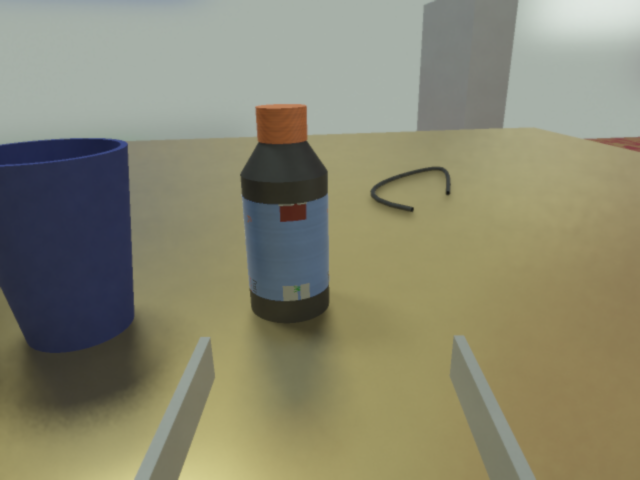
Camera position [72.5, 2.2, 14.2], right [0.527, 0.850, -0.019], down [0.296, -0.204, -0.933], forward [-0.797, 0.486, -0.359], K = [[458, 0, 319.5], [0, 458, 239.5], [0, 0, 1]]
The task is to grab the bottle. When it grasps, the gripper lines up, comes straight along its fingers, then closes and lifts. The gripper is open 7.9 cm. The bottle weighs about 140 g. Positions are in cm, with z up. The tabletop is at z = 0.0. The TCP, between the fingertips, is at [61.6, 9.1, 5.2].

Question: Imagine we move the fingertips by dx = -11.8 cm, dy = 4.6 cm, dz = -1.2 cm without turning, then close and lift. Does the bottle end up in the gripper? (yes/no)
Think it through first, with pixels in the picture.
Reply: Open fingertips: [222, 250] and [354, 248]
Their height above the table: 3.9 cm
Way in: clear.
The fingers overlap it by 1.9 cm from their tips.
Width at the pads: 4.7 cm
Once gripped, the pads press on it about 15° from head-on.
Weight: about 140 g
Center of mass: [286, 226]
The pads can hold that.
Answer: yes
